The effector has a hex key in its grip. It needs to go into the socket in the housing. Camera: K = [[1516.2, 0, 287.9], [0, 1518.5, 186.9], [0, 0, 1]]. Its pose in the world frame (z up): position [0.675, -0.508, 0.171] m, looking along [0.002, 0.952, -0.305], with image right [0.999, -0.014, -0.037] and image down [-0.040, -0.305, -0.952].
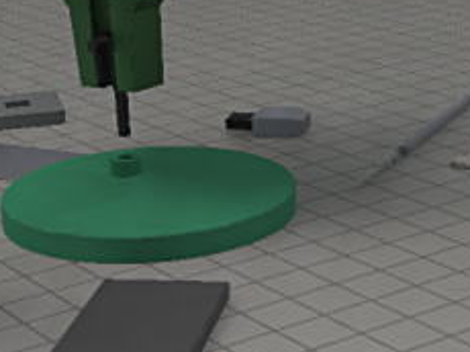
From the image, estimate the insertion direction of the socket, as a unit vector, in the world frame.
[0.00, 0.00, -1.00]
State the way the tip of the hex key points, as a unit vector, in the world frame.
[0.00, 0.01, -1.00]
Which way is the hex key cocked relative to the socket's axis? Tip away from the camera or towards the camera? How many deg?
Can't tell exactly from this view: probably between 5° towards and 31° away. A closer look or another angle would help.
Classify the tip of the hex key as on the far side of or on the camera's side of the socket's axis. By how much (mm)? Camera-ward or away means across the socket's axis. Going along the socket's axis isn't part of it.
Hard to tell from this view: probably between 8 mm to the camera's side and 3 mm to the far side. A closer look or another angle would help.
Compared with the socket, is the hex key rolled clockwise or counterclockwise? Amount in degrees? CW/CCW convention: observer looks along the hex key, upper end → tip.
Hard to tell from this view: somewhere between 13° clockwise and 55° counterclockwise. I'd look again from closer, or from another side.
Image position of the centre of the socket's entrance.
[125, 157]
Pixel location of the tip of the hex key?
[124, 135]
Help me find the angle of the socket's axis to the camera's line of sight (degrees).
74°
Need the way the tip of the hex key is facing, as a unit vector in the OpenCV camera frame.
[0.04, 0.95, 0.31]
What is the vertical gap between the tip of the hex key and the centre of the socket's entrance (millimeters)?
8 mm
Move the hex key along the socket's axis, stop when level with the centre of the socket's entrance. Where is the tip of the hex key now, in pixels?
[125, 157]
